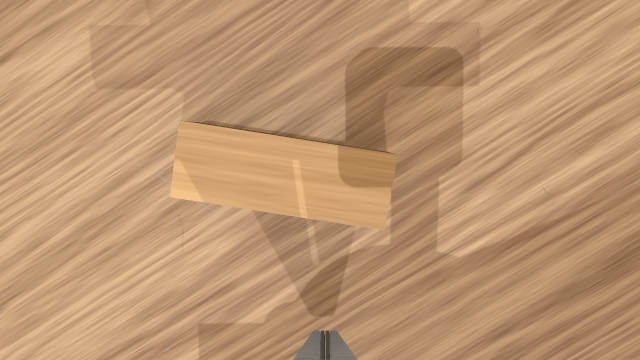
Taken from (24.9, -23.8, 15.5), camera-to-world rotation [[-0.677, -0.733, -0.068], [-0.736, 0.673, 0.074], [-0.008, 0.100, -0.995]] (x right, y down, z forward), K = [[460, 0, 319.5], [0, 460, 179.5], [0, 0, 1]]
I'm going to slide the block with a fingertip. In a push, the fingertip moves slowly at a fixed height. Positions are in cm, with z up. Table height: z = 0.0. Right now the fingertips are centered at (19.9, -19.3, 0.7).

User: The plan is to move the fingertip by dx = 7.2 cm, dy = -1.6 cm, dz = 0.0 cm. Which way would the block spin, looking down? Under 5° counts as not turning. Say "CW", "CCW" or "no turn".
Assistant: CW
